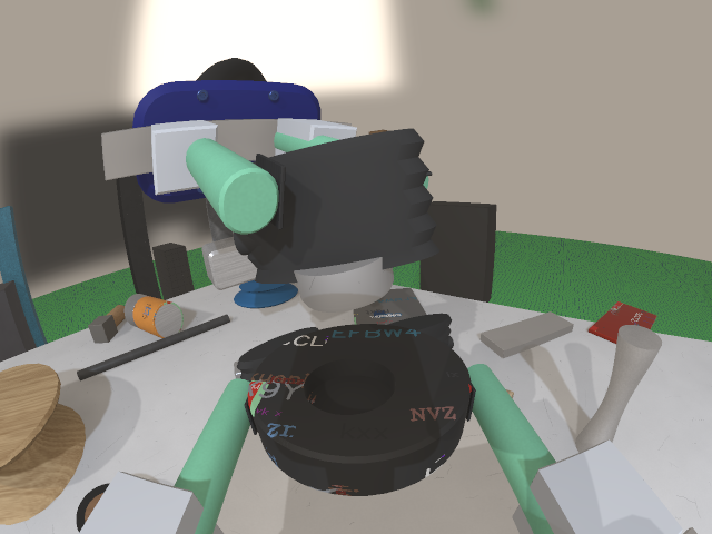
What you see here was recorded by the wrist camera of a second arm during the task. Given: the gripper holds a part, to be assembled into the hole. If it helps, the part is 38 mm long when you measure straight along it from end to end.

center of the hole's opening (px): (349, 383)
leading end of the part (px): (347, 288)
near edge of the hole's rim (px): (351, 414)
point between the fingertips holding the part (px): (348, 192)
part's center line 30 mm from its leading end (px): (322, 177)
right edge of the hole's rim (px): (395, 379)
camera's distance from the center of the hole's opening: 8.8 cm
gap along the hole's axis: 27 mm
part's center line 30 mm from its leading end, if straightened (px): (340, 175)
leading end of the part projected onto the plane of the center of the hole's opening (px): (353, 370)
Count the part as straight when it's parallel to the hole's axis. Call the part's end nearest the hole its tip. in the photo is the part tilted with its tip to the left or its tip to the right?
right
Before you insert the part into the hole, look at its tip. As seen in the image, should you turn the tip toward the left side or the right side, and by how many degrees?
The left side, 8 degrees
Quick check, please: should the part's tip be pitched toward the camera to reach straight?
Yes
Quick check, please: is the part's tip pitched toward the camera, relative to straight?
No
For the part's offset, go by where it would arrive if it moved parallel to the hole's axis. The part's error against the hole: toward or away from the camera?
Away
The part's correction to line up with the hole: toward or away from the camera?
Toward
